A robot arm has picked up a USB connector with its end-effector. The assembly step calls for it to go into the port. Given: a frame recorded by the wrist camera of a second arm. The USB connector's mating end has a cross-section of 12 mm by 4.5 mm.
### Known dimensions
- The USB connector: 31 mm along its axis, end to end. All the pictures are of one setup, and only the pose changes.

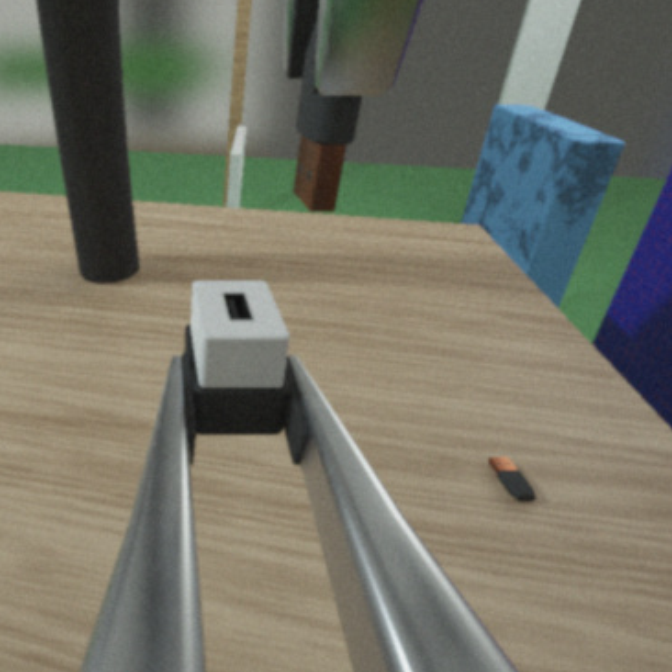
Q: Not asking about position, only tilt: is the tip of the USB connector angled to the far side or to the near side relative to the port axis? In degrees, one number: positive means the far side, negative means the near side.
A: -2
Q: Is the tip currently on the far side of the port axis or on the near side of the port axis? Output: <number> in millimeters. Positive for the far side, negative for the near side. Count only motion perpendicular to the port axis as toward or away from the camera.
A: -8.7
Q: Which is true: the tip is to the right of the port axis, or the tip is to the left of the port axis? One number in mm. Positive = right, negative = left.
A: 12.4
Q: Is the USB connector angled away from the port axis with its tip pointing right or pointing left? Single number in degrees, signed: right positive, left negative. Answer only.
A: -1
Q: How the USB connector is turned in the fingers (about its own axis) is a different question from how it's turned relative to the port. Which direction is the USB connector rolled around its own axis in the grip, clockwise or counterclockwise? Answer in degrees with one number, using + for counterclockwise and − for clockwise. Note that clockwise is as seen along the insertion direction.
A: 0
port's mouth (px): [237, 306]

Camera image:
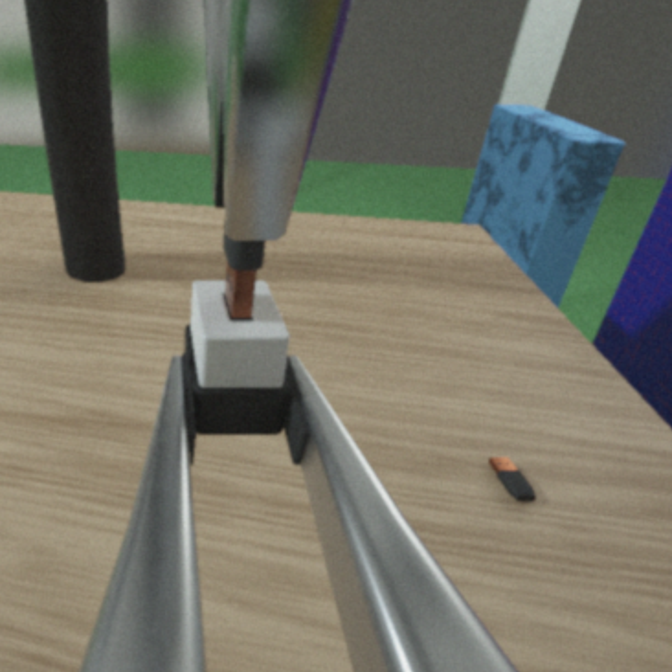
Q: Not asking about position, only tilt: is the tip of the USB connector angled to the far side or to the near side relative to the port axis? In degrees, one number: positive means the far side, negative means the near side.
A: 0
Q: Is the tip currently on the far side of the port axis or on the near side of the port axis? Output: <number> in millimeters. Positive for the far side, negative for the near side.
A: 0.0
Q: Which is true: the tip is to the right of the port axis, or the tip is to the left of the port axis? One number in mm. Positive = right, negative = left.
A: 0.0
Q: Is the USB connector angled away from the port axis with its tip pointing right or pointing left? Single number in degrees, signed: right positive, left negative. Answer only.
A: 0
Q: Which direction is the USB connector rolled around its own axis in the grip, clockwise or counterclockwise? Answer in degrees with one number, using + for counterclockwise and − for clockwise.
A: 0
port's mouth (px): [237, 306]

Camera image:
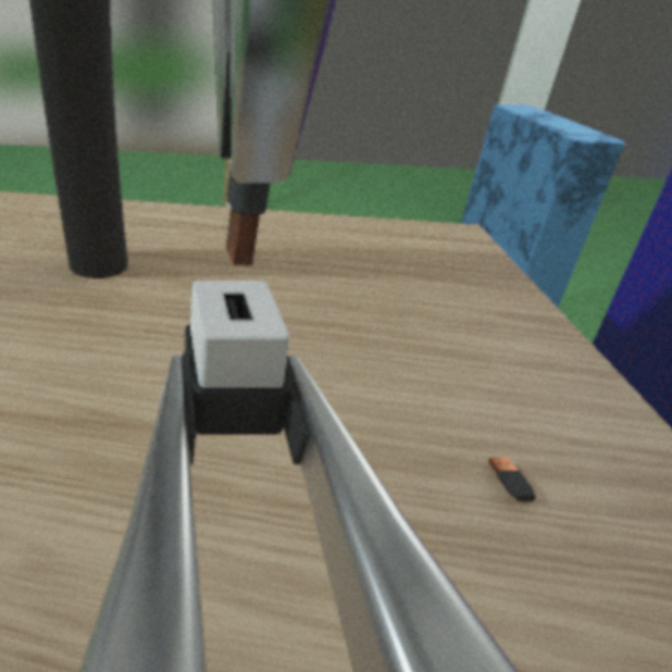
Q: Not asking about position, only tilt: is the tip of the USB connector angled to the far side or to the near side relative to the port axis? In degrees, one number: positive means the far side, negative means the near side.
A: -6
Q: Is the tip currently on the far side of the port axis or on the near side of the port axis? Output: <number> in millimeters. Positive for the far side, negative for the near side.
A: 7.1
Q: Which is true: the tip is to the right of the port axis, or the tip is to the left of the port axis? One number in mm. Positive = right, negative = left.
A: -0.8
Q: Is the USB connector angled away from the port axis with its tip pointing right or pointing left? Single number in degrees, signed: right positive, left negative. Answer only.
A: -3
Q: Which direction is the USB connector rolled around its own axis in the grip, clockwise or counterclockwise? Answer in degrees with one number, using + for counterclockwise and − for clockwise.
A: 0
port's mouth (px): [237, 306]

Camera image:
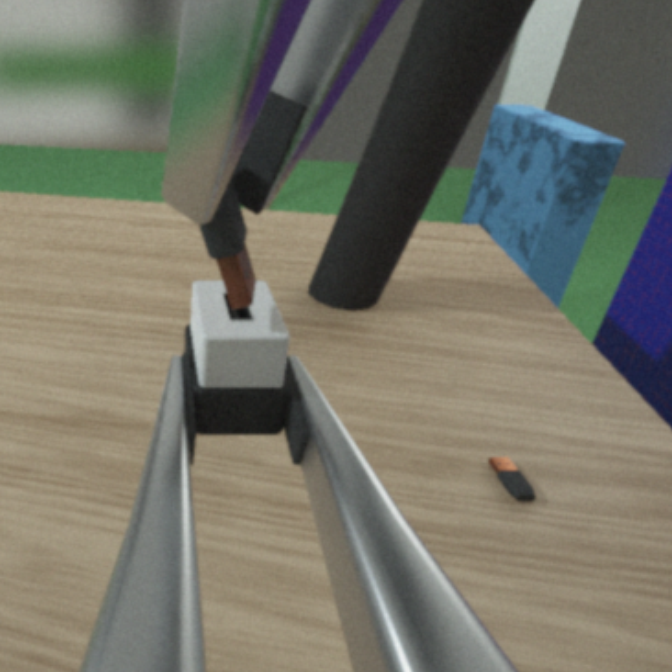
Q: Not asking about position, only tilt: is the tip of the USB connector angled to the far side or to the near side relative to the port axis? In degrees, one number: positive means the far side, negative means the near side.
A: -1
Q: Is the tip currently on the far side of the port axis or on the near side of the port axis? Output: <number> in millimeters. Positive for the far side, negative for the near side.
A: -4.4
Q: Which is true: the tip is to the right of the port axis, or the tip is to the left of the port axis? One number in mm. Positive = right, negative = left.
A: 1.4
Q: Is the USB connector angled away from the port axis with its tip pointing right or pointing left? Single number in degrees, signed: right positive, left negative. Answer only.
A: 20
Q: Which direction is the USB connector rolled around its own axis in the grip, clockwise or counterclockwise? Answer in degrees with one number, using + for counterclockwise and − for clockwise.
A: 25
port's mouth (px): [237, 306]
